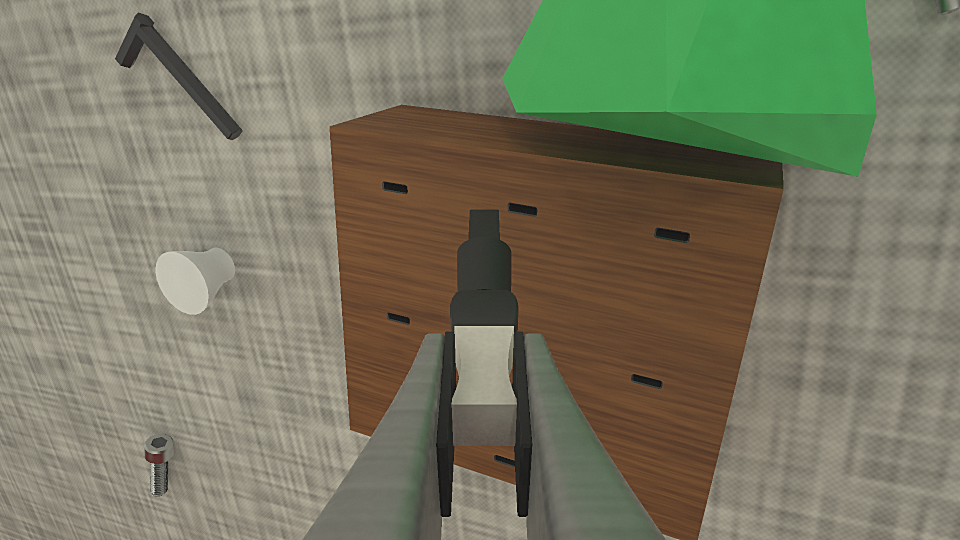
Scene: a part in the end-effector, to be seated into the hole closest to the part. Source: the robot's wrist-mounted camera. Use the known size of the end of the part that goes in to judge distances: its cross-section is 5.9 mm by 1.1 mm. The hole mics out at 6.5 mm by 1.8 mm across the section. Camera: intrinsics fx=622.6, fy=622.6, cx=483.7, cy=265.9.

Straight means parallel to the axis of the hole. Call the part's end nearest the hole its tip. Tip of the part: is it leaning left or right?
Left.

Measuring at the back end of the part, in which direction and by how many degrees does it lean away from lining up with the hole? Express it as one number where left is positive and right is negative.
-23°

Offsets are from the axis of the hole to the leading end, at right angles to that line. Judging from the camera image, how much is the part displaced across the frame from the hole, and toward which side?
3 mm toward the left

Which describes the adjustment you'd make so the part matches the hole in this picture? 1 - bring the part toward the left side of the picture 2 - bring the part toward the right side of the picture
2

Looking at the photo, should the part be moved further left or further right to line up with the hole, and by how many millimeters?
Further right, 3 mm

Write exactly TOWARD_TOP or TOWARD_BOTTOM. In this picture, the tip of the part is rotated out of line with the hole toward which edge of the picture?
TOWARD_TOP

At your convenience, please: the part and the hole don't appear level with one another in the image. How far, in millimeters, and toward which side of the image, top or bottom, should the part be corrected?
Toward the bottom, 4 mm

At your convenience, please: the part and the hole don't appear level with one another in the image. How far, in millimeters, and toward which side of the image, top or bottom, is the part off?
Toward the top, 4 mm

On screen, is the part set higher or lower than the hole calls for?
higher
